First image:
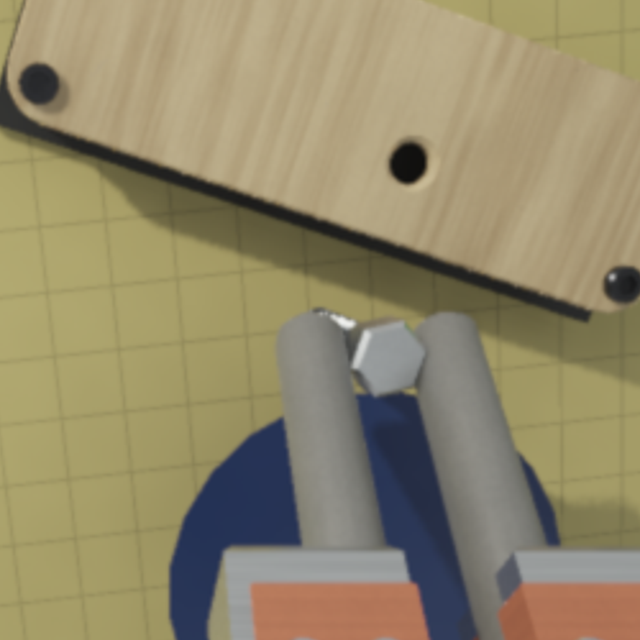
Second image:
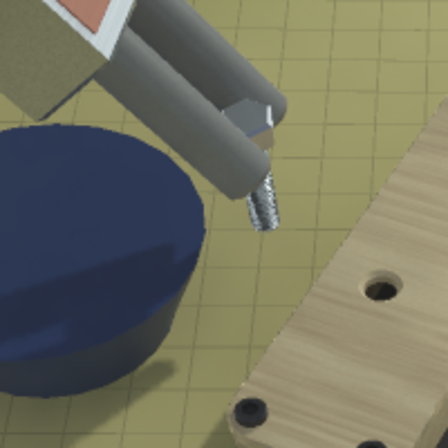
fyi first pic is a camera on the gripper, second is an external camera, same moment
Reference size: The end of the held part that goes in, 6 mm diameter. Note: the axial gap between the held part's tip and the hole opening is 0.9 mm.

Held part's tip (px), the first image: (317, 325)
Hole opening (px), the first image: (412, 163)
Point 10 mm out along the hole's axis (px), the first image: (438, 163)
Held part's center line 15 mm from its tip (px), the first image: (353, 342)
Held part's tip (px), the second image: (265, 222)
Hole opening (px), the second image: (380, 285)
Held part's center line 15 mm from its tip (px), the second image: (255, 167)
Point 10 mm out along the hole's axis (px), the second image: (377, 247)
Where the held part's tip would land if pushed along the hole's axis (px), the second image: (266, 225)
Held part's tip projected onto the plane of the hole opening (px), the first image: (316, 324)
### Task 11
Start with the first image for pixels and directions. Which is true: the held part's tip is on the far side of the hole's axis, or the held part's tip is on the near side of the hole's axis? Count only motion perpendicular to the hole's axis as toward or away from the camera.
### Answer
Near side
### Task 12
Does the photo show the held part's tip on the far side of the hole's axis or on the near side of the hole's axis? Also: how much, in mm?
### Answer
7.8 mm to the near side
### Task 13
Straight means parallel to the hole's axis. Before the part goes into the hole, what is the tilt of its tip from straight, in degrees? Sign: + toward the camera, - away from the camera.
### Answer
+4°
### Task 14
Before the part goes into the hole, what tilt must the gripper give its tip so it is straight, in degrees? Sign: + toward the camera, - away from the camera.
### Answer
-4°
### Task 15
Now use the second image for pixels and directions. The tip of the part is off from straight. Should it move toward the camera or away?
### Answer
toward
